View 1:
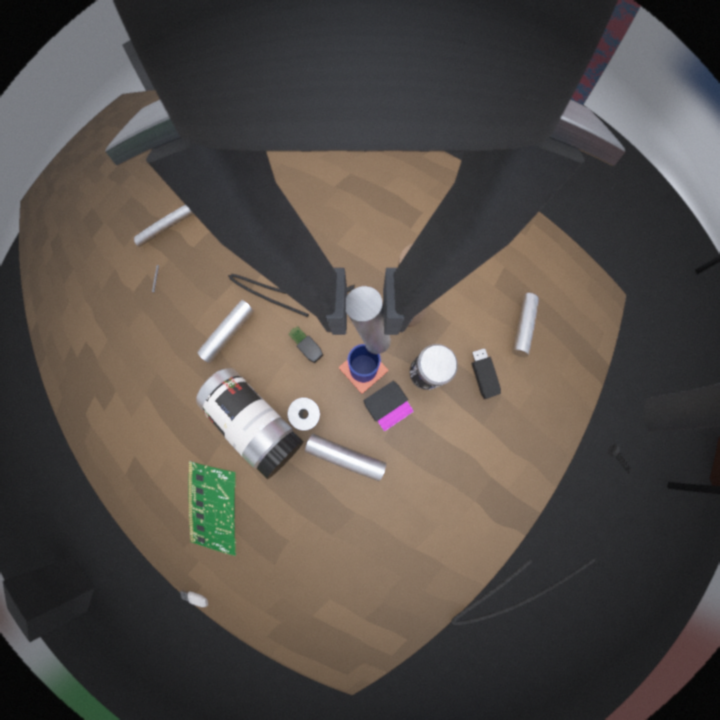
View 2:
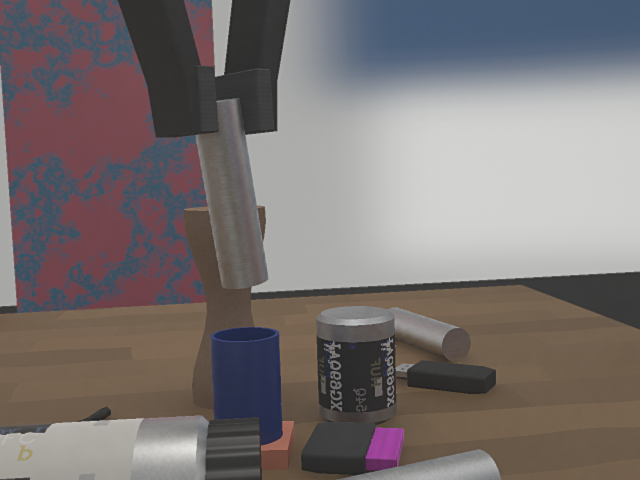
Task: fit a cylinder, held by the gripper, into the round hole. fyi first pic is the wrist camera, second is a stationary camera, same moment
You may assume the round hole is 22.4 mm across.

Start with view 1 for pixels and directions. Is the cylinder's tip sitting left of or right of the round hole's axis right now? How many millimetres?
right, 9.3 mm
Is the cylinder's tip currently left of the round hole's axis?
no
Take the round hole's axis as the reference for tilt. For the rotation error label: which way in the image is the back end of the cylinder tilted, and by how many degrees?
Left, 9°
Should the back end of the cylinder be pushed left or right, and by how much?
Right, 9°
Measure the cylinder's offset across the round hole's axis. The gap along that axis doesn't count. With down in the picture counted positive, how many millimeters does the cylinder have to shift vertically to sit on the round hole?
9.6 mm
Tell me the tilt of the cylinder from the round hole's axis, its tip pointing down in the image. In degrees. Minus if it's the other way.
0
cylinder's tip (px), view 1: (377, 341)
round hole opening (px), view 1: (364, 359)
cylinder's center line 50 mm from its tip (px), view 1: (368, 316)
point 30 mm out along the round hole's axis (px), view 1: (364, 350)
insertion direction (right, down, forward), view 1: [-0.02, 0.19, 0.98]
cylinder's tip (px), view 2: (245, 281)
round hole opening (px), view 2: (244, 334)
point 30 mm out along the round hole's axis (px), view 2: (241, 252)
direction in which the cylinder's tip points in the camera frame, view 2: [0.14, 0.97, 0.22]
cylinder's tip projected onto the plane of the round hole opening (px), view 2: (247, 326)
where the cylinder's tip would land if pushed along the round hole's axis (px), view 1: (376, 347)
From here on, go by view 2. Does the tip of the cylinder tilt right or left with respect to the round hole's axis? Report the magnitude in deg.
right, 7°
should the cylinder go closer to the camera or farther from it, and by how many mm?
closer to the camera, 13.3 mm
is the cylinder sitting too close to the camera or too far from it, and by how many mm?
too far from the camera, 13.3 mm
